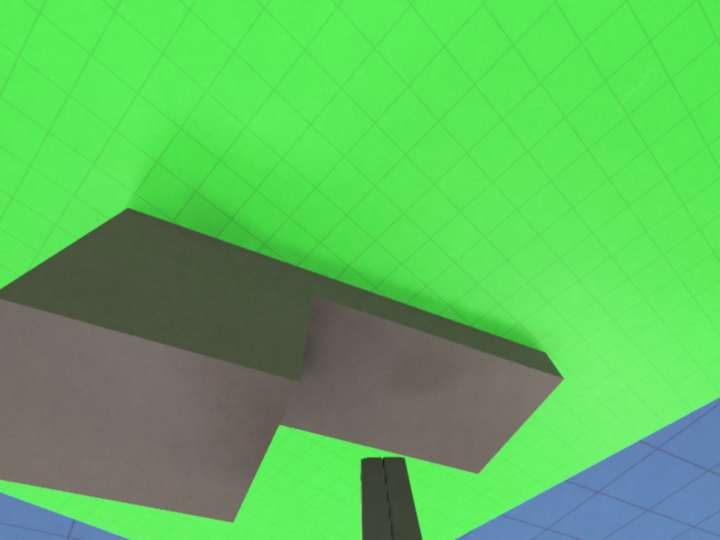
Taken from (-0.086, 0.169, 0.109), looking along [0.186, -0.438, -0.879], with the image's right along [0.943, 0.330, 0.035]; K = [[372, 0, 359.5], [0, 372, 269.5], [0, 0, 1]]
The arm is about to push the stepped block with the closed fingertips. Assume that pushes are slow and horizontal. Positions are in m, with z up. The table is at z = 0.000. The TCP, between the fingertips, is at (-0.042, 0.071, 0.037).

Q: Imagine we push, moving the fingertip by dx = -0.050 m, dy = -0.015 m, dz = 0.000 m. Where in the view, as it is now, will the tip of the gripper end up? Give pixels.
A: (208, 466)

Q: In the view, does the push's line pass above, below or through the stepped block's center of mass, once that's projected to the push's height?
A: Below it

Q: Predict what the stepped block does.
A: It slides, and turns clockwise by about 15° (seen from above).

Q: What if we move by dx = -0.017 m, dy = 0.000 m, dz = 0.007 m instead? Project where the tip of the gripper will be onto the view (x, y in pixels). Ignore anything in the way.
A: (328, 478)

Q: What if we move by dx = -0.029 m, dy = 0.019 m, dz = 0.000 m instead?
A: (307, 403)
